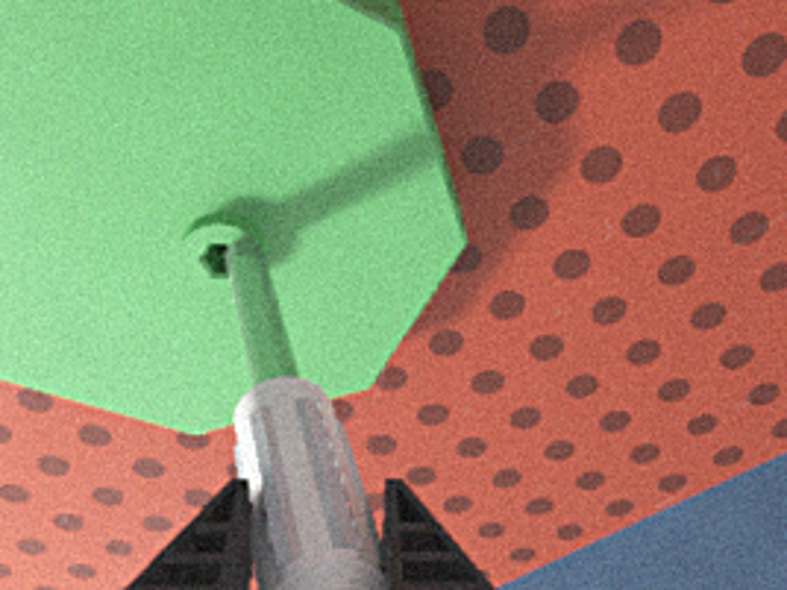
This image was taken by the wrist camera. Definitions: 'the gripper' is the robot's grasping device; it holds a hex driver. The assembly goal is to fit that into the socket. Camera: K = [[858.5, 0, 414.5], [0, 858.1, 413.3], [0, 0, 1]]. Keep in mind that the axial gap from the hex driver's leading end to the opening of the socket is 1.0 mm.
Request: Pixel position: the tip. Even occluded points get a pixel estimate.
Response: [244, 252]
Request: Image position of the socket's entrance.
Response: [223, 261]
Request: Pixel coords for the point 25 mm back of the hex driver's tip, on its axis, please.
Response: [257, 307]
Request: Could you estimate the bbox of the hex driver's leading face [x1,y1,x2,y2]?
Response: [228, 238, 260, 266]
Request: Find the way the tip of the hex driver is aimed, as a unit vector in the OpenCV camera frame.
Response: [-0.26, -0.60, 0.75]
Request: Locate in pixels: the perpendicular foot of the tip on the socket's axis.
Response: [223, 263]
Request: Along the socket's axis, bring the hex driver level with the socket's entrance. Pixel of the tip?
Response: [244, 250]
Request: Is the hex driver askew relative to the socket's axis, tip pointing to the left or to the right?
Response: left
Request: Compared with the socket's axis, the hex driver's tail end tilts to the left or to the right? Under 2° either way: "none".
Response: right
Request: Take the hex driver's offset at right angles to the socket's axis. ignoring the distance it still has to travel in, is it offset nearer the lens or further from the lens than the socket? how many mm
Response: nearer the lens, 4.2 mm
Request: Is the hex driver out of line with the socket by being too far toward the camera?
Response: Yes
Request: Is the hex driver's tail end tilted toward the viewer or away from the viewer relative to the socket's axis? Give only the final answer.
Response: toward
